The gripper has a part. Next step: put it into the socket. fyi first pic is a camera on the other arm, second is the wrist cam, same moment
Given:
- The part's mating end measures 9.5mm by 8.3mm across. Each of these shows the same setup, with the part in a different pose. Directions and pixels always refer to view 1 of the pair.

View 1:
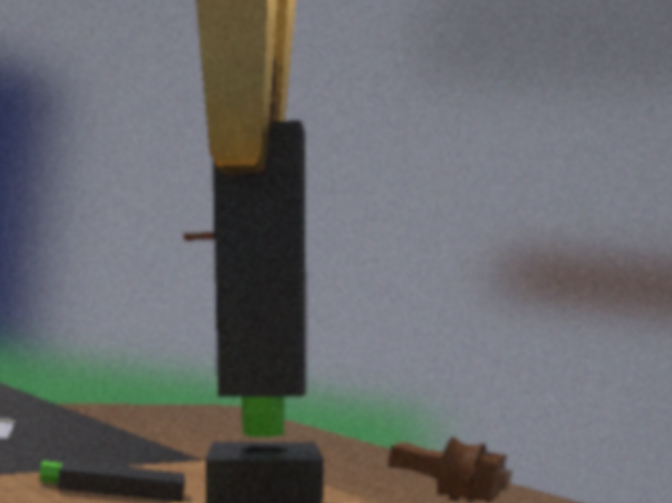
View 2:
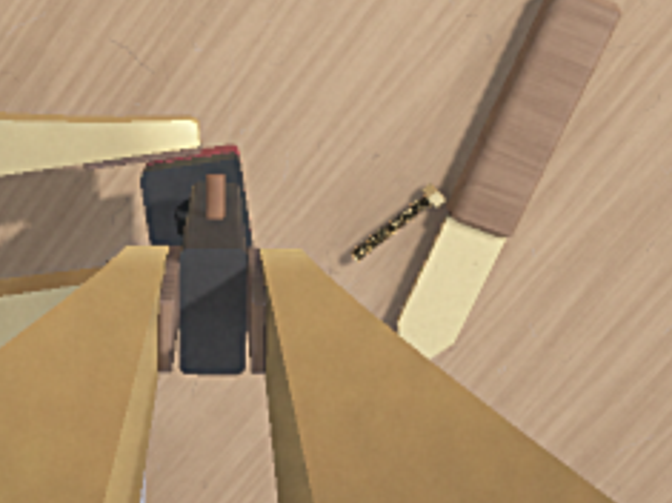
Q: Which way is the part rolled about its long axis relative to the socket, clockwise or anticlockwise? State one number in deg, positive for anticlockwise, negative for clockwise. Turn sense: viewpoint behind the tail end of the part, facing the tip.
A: -9
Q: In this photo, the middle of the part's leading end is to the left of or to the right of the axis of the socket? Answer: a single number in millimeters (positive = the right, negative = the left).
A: 0
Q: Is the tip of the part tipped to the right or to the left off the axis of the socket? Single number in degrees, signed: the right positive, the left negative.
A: 1
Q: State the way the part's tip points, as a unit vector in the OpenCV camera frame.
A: [0.01, 0.99, 0.11]

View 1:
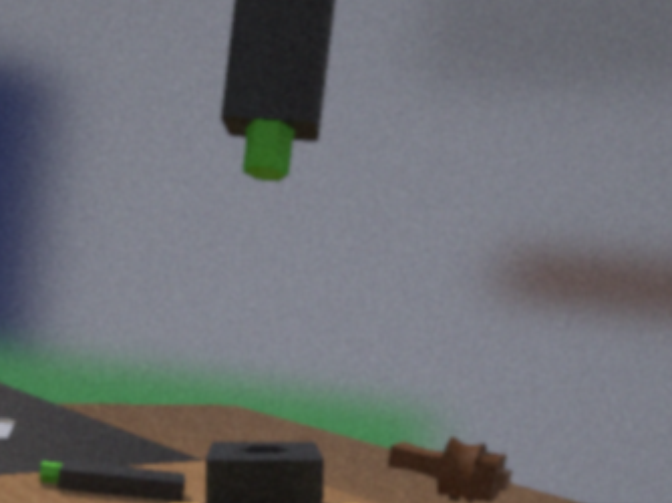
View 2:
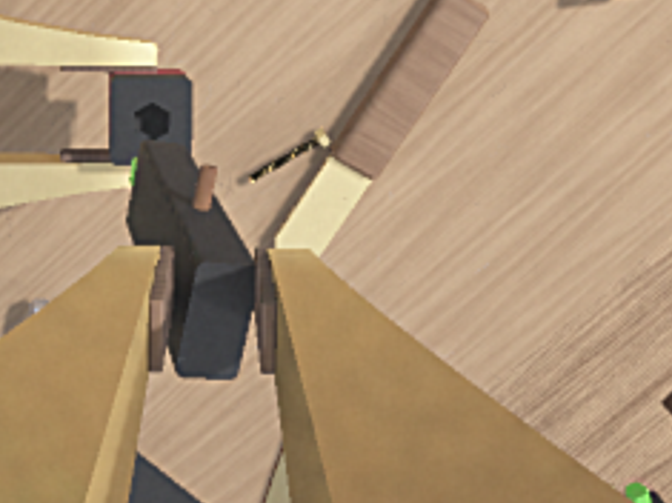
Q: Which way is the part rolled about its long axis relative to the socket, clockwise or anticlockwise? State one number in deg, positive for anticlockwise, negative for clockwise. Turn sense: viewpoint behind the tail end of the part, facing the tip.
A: -9
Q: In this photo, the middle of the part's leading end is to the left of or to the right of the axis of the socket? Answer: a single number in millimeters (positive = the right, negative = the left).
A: 0
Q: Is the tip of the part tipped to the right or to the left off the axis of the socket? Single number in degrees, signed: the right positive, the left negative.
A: -7
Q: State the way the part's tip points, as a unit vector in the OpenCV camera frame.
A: [-0.12, 0.99, 0.03]

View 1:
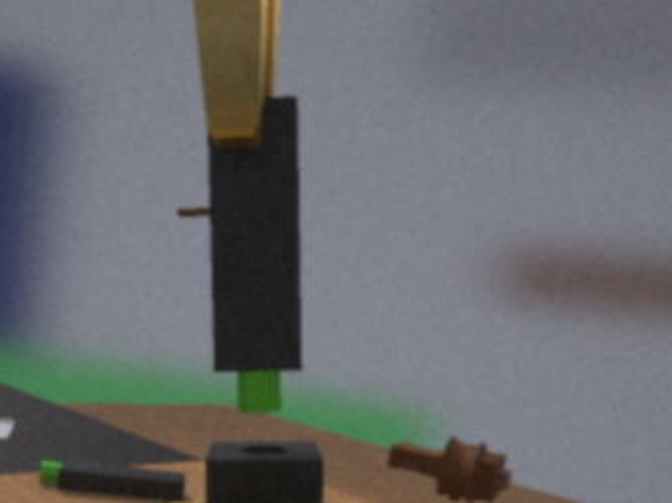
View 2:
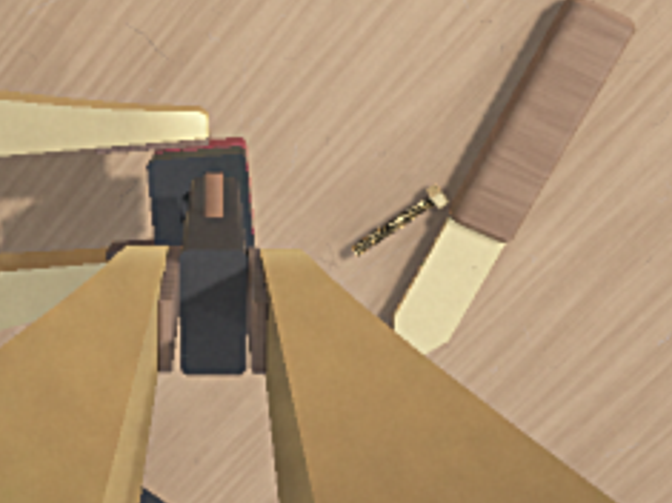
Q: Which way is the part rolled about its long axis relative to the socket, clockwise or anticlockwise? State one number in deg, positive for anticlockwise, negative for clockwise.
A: -5
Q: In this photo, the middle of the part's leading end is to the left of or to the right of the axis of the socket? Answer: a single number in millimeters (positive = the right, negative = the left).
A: -1
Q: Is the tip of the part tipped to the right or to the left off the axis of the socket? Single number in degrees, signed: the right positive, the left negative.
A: 1
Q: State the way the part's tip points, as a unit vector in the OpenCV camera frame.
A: [0.02, 1.00, 0.08]

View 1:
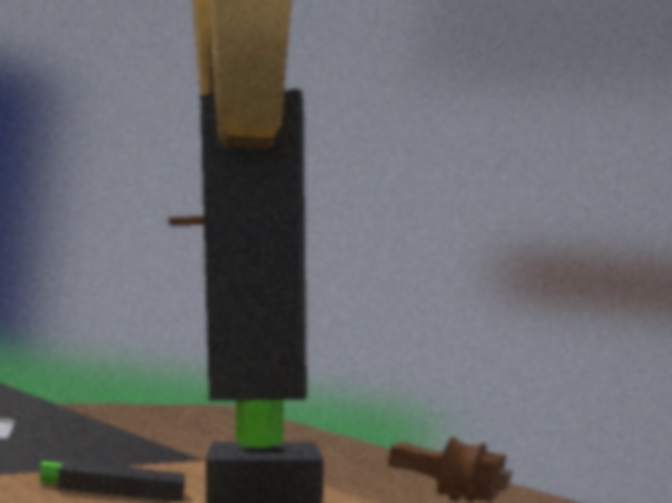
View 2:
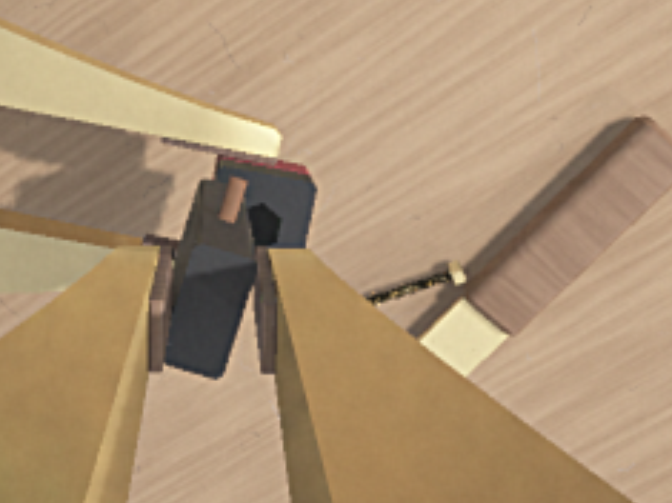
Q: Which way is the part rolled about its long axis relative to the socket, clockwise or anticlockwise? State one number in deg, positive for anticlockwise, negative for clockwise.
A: -7
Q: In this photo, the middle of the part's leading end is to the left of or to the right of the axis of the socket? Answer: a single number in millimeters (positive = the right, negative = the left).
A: -1
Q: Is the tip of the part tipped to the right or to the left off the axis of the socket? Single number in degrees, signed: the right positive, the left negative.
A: 1
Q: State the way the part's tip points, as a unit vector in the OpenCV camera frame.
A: [0.02, 0.99, 0.11]

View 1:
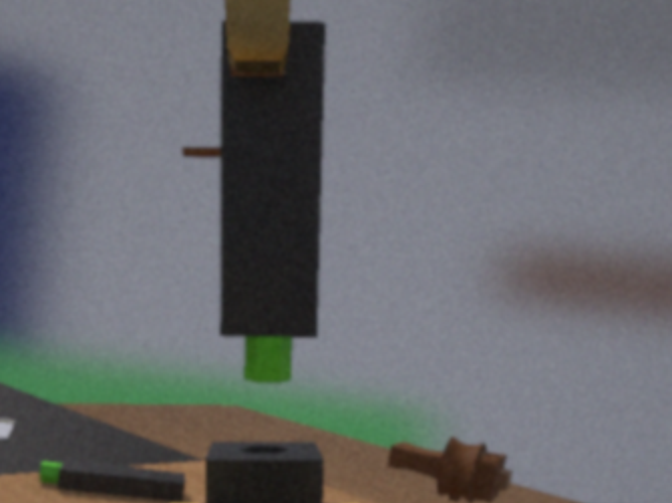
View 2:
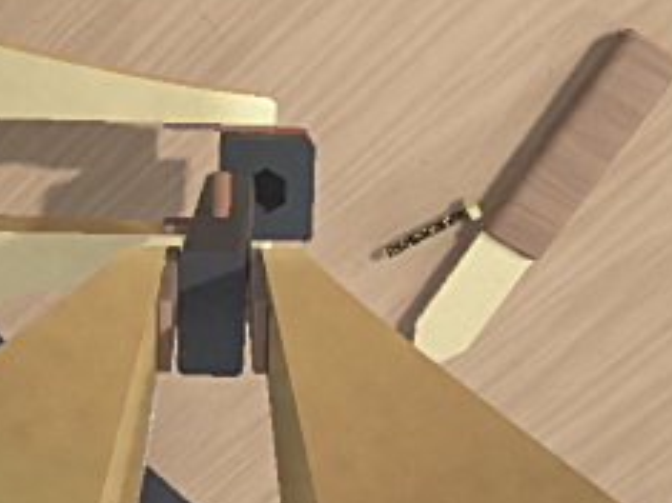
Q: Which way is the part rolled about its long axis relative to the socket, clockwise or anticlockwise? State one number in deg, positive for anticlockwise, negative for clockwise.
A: 0
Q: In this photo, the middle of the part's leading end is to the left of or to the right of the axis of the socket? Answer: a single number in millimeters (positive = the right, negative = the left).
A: 1
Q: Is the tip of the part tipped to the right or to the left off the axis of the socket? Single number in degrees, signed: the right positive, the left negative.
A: -1
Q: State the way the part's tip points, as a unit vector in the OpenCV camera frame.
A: [-0.01, 0.99, 0.15]
